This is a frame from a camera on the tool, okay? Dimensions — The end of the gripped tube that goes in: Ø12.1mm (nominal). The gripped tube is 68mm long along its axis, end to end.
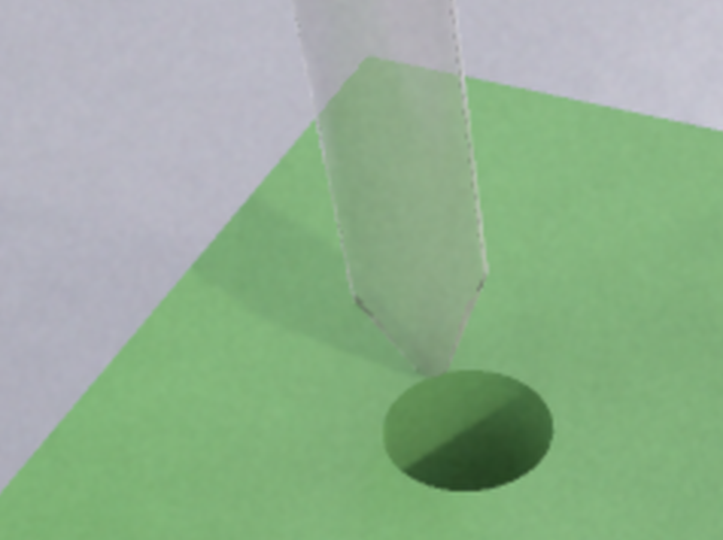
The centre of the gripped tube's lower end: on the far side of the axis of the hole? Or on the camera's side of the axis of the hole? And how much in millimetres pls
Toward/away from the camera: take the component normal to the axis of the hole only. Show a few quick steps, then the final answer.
Leading end at [432, 366], hole at [467, 429]
Gap along the axis ≈ 1.5 mm
Pushed straight in, it lands at [433, 378]
Its miss has a component of 51.7 px away from the camera
Scale that way ≈ 7.63 px/mm
Offset = 51.7 / 7.63 = 6.8 mm
=> far side, 6.8 mm
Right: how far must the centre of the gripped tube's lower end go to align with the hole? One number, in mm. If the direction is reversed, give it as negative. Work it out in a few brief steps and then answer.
Leading end at [432, 366], hole at [467, 429]
Gap along the axis ≈ 1.5 mm
Pushed straight in, it lands at [433, 378]
Its miss has a component of 32.4 px left
Scale that way ≈ 10.91 px/mm
Offset = 32.4 / 10.91 = 3.0 mm
=> 3.0
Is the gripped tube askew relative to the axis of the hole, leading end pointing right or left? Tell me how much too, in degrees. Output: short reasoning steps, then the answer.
Leading end at [432, 366]
30 mm back along its center line: [387, 88]
If it were straight, that would be at [421, 84]
The difference has a component of 34.7 px left
At about 12.82 px/mm, that's 34.7 / 12.82 = 2.7 mm
Its tail end leans asin(2.7 / 30) = 5° that way, so its leading end points right
=> right, 5°
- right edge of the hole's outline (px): [553, 425]
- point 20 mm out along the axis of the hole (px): [464, 255]
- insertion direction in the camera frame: [0.12, 0.61, 0.78]
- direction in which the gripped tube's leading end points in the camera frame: [0.21, 0.60, 0.77]
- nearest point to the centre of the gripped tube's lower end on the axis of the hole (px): [467, 416]
